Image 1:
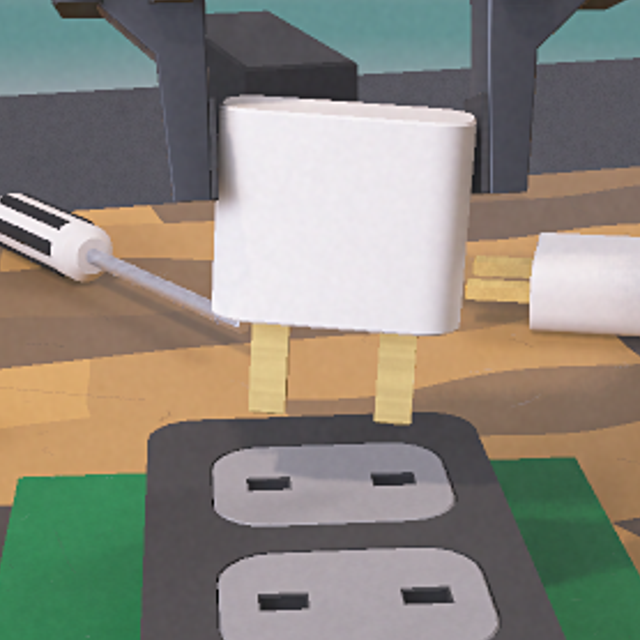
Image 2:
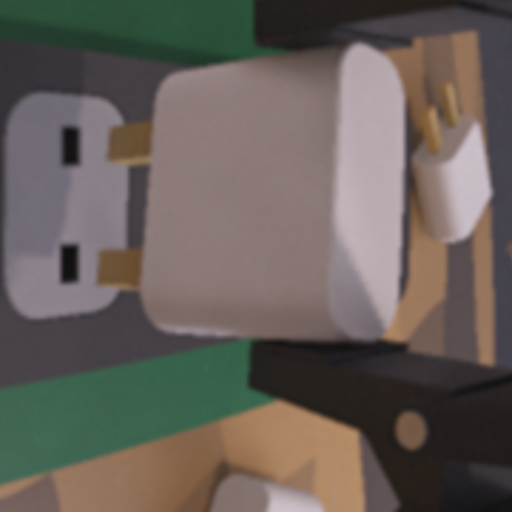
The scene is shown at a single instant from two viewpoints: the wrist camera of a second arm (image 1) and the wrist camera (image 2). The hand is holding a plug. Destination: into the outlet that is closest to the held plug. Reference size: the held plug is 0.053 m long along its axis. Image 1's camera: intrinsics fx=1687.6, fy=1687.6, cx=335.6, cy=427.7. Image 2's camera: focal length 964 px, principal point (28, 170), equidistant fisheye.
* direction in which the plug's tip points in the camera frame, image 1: [-0.06, 0.95, 0.31]
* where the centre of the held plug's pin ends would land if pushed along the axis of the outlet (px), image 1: (330, 476)
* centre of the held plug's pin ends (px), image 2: (108, 207)
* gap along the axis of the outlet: 11.5 mm
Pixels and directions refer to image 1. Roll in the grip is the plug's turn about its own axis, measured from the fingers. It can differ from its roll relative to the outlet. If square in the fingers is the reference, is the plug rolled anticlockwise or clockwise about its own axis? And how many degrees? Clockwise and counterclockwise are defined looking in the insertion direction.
clockwise, 10°
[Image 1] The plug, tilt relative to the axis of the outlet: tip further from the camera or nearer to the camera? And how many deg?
nearer, 5°
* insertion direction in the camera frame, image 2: [-0.69, 0.00, 0.72]
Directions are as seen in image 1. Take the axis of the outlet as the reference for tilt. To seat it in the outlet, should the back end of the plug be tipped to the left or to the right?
left
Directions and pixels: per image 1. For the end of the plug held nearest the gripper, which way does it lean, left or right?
right
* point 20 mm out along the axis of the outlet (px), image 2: (154, 208)
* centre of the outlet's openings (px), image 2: (70, 204)
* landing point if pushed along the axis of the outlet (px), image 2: (62, 205)
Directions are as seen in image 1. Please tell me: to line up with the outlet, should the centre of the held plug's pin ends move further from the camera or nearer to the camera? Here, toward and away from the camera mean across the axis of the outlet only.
nearer
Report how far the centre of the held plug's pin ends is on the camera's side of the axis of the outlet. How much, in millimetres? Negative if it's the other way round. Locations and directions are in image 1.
-2.2
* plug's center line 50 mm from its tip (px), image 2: (352, 192)
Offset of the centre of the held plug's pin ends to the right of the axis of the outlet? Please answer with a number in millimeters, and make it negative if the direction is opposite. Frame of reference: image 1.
-0.2
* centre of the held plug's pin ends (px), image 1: (329, 416)
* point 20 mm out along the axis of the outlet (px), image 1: (331, 375)
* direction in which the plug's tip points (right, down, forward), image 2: [-0.64, 0.07, 0.77]
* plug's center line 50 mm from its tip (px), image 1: (347, 129)
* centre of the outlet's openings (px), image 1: (331, 481)
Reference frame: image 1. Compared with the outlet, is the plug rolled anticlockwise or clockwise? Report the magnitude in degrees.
clockwise, 10°
